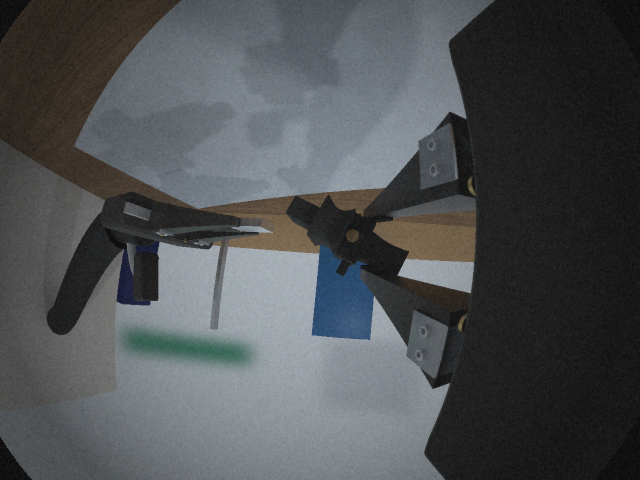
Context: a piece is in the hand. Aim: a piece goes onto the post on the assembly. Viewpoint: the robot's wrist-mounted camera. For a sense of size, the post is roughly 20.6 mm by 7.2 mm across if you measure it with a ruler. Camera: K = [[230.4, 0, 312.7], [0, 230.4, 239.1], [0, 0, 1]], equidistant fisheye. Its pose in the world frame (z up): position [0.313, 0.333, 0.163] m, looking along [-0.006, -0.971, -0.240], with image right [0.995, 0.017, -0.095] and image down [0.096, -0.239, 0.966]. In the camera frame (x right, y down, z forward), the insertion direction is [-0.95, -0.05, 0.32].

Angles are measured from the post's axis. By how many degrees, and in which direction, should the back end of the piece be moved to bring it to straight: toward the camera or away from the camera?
5°, toward the camera

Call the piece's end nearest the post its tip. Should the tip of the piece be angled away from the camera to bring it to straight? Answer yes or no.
yes

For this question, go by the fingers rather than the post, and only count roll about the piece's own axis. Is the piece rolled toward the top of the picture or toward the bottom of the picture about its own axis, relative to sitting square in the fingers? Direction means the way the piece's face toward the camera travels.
Up

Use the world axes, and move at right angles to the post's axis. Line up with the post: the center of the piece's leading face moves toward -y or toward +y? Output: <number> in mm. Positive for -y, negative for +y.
19.4

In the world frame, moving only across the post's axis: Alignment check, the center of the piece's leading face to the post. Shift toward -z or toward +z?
+z

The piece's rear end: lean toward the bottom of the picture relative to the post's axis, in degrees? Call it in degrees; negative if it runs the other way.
26

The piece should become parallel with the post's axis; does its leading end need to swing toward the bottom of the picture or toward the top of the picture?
Down

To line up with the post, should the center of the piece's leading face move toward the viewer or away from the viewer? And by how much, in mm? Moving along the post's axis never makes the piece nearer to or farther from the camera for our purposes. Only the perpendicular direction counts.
17.6 mm away

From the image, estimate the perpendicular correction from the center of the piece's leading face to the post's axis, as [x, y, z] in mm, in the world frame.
[6.2, -19.4, 4.7]

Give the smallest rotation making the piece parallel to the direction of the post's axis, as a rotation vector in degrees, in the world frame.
[-8, 22, 13]

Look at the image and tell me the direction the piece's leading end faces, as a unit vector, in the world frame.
[-0.91, -0.07, -0.42]

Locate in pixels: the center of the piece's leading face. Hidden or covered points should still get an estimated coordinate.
(294, 209)

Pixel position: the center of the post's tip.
(267, 225)

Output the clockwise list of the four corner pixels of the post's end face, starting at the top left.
(261, 217), (274, 224), (273, 232), (260, 226)

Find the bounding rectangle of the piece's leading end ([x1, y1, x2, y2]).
[285, 195, 302, 222]

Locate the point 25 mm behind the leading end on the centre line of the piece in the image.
(328, 227)

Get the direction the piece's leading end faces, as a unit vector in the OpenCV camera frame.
[-0.86, -0.47, 0.18]

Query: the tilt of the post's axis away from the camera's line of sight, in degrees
60

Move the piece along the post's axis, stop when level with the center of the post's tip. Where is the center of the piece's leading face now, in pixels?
(255, 210)

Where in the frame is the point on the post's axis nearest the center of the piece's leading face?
(303, 226)
